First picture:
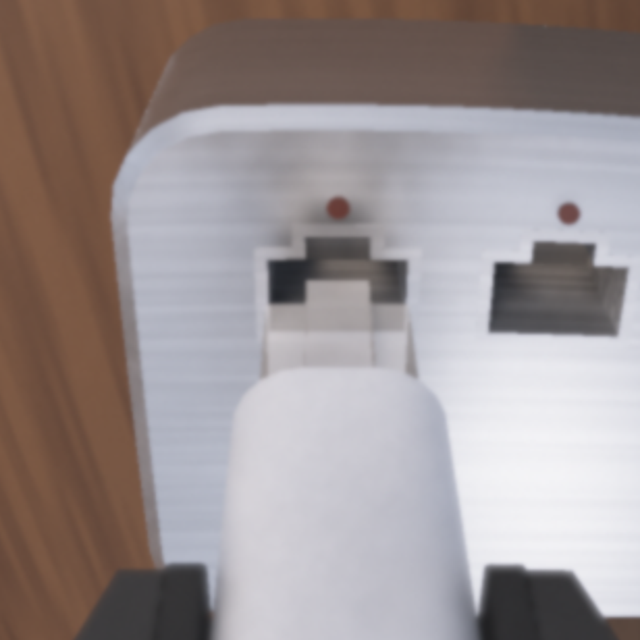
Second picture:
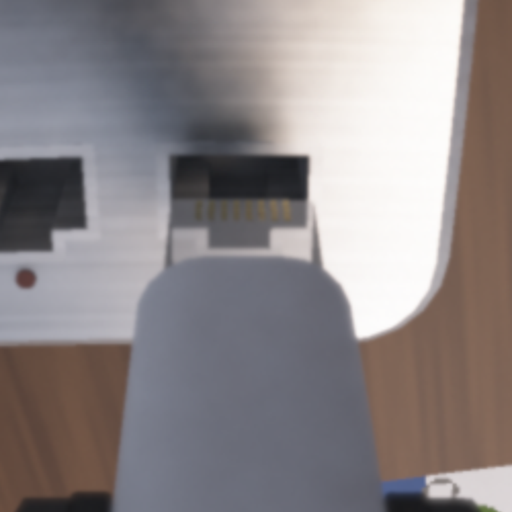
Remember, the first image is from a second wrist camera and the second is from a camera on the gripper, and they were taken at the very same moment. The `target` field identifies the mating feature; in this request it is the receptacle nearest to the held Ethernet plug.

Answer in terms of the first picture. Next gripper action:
It's lined up and straight, so push it straight in.
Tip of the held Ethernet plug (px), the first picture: [337, 337]
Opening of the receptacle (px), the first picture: [337, 295]
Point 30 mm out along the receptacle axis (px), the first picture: [342, 500]
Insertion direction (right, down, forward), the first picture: [0.00, -0.68, 0.73]
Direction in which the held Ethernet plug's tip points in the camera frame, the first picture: [0.00, -0.68, 0.73]
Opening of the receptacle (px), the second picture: [239, 191]
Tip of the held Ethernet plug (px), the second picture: [242, 234]
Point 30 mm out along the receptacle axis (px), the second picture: [244, 386]
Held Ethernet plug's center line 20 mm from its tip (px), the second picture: [245, 370]
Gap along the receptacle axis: 7.9 mm
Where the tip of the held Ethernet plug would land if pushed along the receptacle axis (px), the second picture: [240, 193]
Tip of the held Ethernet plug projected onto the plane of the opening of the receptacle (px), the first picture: [336, 294]
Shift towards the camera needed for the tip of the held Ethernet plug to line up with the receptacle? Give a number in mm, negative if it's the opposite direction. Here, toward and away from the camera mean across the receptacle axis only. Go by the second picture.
0.2
